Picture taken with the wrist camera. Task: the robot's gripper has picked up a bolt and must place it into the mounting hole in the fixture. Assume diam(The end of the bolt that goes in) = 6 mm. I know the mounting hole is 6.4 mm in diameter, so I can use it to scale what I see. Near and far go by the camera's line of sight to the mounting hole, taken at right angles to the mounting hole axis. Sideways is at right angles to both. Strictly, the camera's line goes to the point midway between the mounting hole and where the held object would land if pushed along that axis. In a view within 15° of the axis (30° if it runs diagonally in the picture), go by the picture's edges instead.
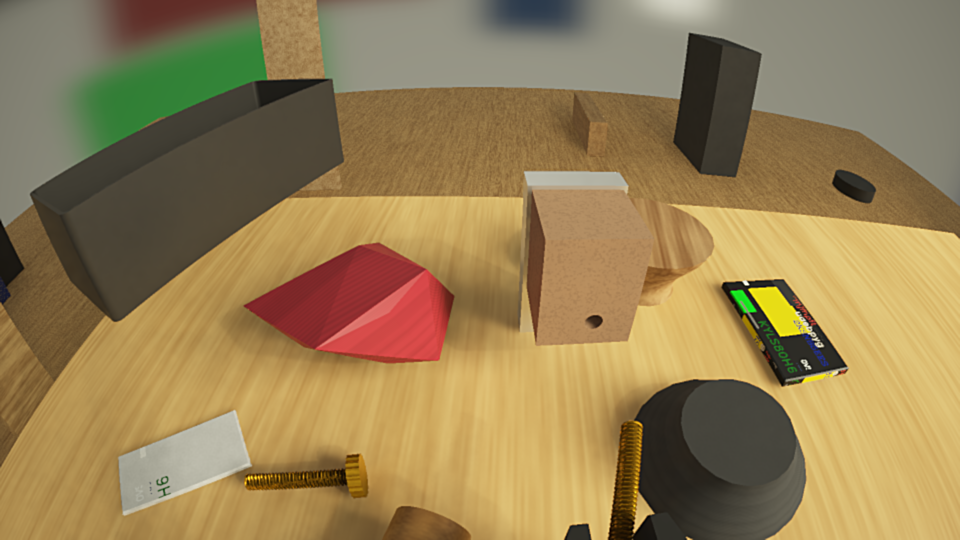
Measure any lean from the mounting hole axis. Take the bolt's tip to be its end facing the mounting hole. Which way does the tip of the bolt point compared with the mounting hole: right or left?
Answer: Right
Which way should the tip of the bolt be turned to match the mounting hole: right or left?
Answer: Left
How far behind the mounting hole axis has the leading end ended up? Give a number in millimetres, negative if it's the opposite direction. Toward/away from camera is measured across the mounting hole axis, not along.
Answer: -2
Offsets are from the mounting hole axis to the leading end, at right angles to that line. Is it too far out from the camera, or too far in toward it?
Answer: Too far in toward the camera, 2 mm.
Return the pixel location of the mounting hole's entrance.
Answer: [593, 322]
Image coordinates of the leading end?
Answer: [631, 426]
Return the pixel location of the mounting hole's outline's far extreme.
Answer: [595, 328]
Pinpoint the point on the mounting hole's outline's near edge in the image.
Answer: [591, 315]
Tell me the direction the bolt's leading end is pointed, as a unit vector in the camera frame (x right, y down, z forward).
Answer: [0.27, -0.58, 0.77]
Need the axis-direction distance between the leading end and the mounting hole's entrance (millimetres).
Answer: 43 mm
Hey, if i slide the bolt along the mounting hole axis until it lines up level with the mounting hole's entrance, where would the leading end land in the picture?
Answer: [598, 316]
